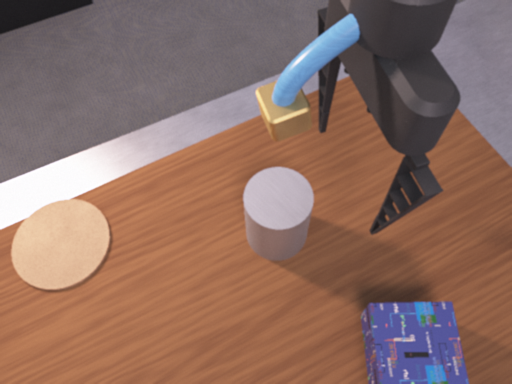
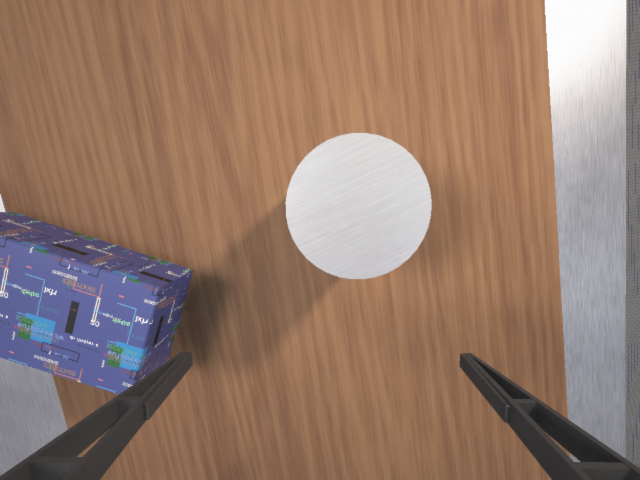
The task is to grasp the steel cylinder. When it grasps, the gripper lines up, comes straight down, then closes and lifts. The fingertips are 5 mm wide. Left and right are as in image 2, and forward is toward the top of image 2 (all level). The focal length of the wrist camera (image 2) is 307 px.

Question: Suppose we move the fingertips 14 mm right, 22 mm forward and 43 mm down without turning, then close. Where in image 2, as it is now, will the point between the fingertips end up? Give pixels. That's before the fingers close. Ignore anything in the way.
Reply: (353, 275)

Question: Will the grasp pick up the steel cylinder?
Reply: No.
